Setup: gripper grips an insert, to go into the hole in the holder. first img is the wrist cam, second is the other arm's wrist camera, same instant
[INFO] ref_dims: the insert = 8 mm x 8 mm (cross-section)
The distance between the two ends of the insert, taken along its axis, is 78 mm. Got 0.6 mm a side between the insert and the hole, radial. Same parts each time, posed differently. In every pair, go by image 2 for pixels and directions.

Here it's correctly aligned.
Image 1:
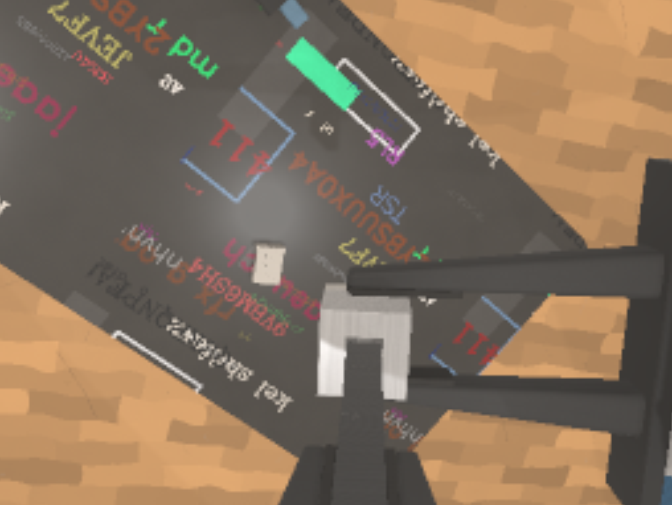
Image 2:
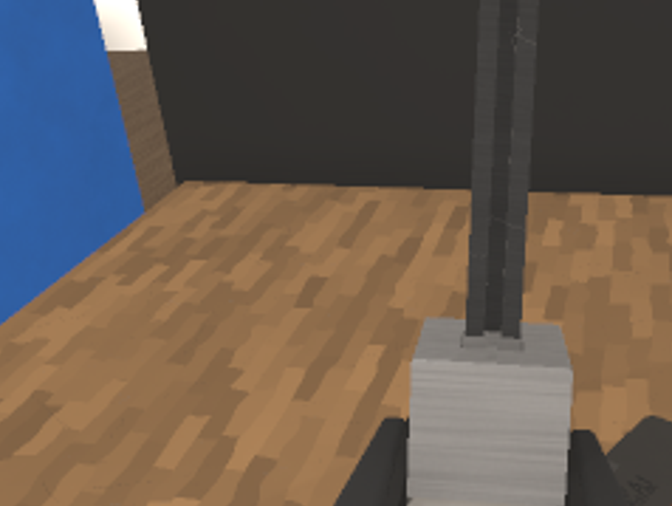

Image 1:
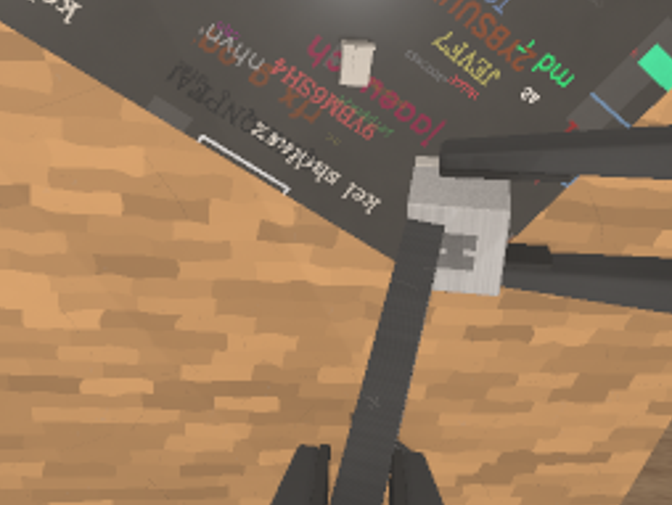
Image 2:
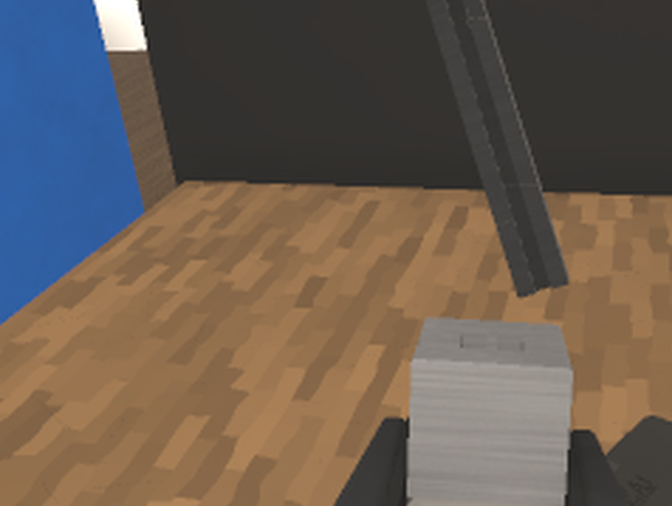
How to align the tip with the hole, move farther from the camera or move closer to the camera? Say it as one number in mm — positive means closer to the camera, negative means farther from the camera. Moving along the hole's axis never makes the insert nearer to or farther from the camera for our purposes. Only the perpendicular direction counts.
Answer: 7.0

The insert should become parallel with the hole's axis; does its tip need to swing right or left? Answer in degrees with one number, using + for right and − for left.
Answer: -20

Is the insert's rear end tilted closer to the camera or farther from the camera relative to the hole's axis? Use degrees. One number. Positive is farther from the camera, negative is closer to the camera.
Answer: 6
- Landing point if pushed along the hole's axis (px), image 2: (542, 330)
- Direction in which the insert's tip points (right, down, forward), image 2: [0.30, 0.95, 0.00]
